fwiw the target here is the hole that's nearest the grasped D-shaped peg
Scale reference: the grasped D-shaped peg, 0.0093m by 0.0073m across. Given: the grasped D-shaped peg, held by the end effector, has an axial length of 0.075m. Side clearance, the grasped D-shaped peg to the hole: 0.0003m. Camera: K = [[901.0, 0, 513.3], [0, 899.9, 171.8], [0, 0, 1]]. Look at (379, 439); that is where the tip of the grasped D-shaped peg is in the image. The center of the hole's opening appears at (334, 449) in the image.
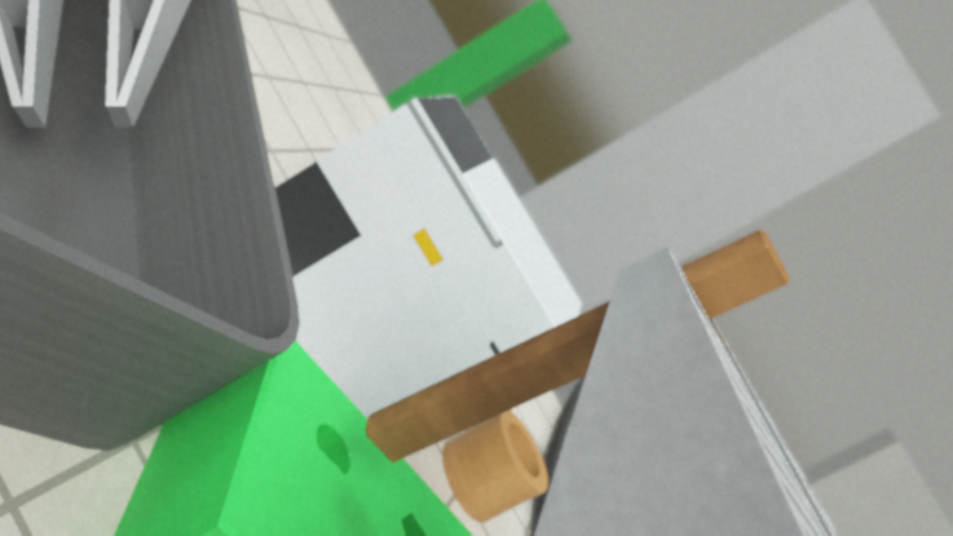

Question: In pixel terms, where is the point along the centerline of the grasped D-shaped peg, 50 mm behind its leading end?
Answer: (633, 321)
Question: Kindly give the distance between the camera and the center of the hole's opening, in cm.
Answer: 17.5 cm
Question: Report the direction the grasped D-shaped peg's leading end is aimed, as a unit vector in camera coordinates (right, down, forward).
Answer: [-0.86, 0.45, 0.25]
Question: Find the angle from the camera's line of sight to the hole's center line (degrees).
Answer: 62.0°
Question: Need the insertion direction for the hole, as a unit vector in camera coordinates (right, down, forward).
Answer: [-0.84, 0.51, 0.18]
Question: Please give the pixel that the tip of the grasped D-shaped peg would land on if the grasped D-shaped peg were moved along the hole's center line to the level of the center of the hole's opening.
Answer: (329, 467)
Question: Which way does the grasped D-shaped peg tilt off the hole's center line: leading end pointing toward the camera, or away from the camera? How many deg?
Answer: away, 3.7°
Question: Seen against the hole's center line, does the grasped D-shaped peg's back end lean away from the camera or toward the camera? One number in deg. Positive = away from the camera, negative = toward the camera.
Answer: -3.7
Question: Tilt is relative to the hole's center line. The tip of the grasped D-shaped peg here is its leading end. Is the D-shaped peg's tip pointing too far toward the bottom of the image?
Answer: No
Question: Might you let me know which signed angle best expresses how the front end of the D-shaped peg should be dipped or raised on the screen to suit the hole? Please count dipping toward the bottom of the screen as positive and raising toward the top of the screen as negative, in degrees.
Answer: +3.7°
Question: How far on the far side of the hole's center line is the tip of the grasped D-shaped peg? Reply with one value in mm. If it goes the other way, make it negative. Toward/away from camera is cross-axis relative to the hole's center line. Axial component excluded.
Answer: -4.5
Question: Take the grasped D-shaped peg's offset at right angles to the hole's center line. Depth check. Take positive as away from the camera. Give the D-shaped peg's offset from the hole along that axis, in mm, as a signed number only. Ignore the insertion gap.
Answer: -4.5
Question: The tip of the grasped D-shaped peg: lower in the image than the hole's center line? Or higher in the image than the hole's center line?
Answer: lower
